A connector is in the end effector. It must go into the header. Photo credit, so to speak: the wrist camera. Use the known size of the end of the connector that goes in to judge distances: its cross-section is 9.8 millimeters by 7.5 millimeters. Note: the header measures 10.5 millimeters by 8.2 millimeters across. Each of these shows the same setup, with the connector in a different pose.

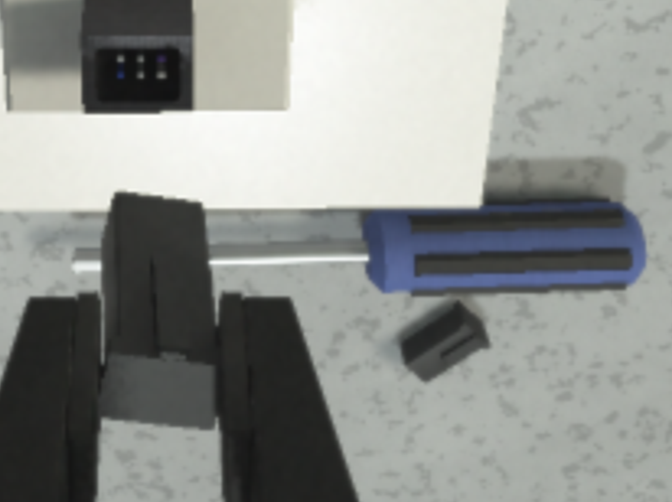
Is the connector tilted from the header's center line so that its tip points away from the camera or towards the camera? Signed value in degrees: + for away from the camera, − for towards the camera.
0
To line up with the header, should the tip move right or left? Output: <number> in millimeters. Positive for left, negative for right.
1.6
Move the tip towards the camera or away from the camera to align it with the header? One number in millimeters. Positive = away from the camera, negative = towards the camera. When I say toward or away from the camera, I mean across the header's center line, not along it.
-1.6
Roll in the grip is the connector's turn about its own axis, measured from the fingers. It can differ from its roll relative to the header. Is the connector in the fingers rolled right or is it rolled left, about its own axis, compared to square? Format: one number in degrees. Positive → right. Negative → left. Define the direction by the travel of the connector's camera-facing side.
12
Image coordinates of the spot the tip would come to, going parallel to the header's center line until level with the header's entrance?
x=151, y=85

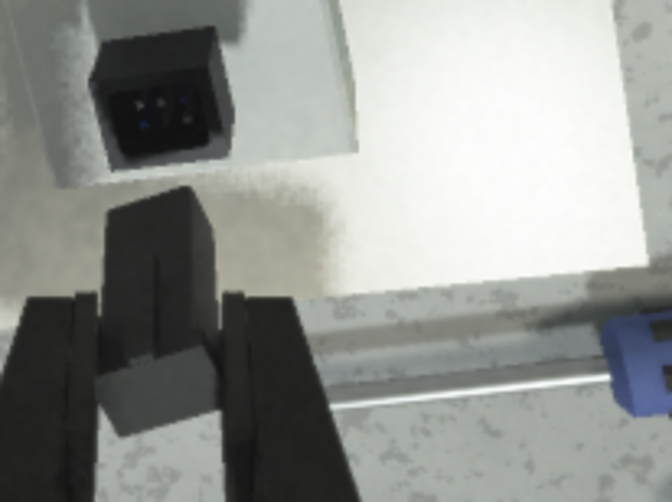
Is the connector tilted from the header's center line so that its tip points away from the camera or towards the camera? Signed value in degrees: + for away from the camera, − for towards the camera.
-6
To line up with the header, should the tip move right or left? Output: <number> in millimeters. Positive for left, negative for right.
2.4
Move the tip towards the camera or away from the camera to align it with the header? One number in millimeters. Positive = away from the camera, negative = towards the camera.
-6.1
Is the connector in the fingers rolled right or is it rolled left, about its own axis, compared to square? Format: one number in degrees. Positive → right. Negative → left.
-22
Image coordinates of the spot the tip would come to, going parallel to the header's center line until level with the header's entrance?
x=169, y=171

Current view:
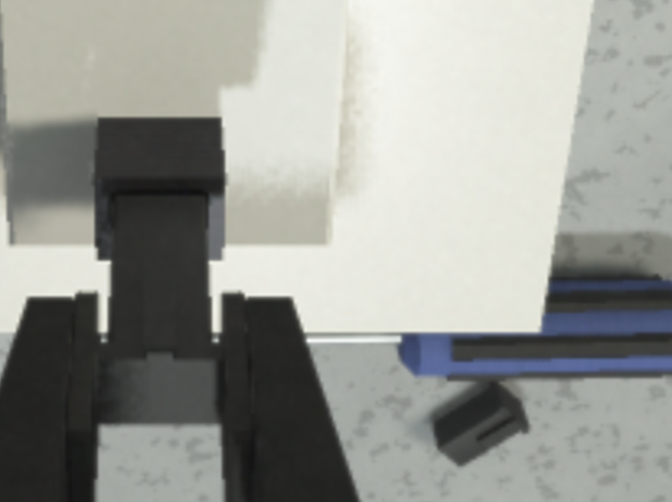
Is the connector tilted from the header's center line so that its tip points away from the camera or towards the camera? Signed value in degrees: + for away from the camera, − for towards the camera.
0
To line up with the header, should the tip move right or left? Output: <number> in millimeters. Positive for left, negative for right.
0.0
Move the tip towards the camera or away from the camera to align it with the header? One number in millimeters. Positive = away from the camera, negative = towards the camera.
0.0
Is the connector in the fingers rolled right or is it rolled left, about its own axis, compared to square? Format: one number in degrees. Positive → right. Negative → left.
0
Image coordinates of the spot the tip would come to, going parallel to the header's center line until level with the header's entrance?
x=159, y=219

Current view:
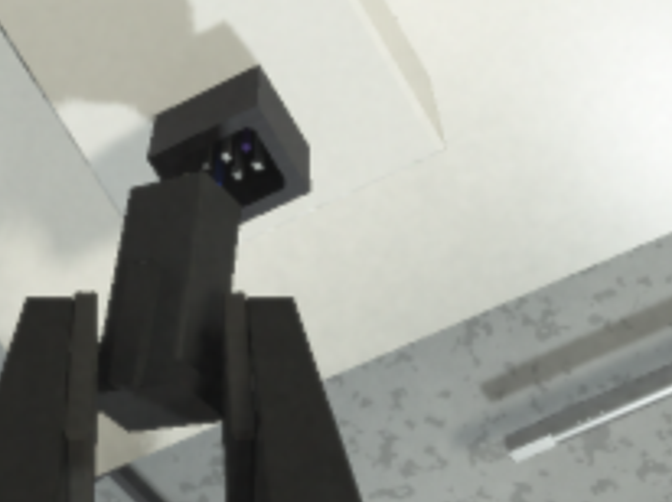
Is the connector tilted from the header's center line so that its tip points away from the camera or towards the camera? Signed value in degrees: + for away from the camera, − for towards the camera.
-28
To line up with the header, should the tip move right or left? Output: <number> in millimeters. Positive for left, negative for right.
-4.2
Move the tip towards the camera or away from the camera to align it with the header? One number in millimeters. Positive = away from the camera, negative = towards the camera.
0.2
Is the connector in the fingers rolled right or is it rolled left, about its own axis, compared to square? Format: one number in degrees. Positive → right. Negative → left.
-35
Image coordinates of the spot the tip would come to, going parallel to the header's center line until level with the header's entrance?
x=189, y=168
